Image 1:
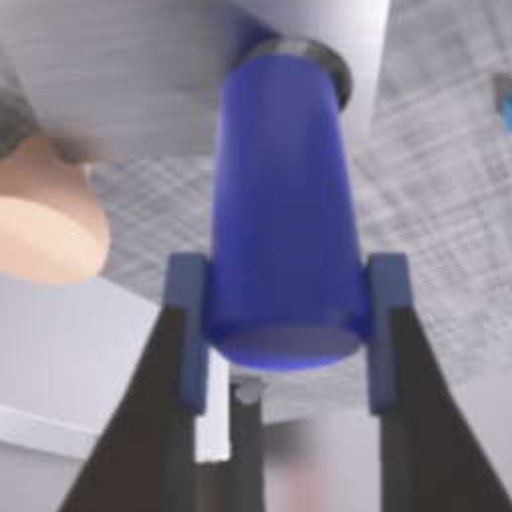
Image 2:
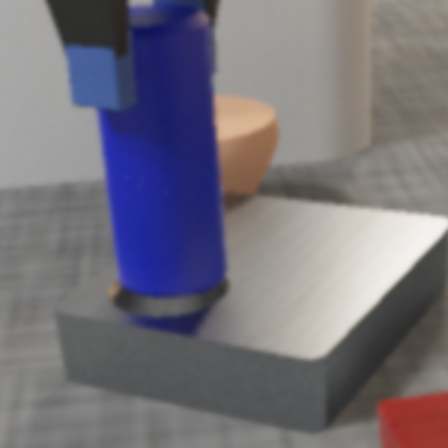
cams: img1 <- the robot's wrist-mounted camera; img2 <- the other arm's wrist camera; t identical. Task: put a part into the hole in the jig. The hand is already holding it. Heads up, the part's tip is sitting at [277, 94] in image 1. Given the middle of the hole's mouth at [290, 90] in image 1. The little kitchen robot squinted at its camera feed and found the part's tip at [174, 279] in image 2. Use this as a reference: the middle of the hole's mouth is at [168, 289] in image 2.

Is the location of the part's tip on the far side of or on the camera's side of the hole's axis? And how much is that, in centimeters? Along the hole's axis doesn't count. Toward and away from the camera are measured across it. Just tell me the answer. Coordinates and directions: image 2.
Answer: Far side, 0.27 cm
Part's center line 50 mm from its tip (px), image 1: [287, 288]
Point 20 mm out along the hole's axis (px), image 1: [295, 151]
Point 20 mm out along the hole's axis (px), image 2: [160, 209]
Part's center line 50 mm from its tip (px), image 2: [152, 68]
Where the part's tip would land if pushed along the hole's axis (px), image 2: [174, 284]
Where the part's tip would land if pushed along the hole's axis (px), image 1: [277, 91]

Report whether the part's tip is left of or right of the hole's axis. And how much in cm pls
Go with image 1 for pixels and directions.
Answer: Left, 0.31 cm

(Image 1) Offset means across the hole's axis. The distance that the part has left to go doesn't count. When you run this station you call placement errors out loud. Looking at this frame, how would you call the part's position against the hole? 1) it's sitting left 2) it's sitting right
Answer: 1
